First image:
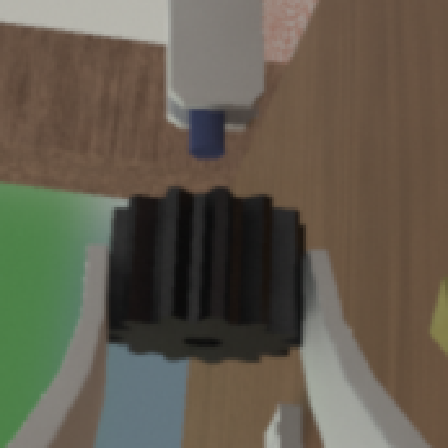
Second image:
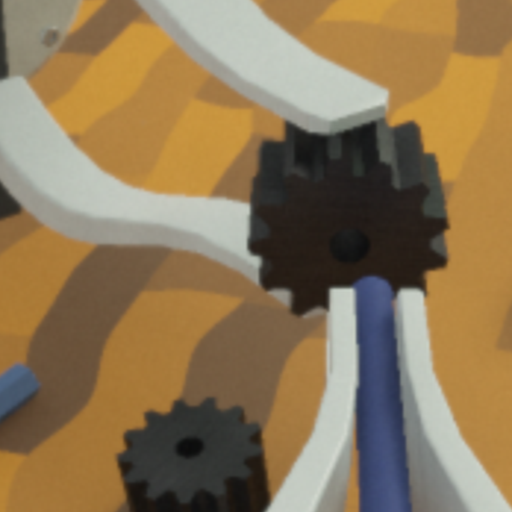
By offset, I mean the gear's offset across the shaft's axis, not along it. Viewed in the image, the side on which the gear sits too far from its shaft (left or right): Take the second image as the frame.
Left

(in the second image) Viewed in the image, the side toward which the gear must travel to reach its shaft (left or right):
Right

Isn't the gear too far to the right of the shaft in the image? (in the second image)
No

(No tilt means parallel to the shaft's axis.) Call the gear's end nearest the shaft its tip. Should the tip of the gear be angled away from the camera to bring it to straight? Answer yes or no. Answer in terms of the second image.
no

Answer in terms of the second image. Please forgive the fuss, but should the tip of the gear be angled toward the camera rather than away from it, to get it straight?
Yes
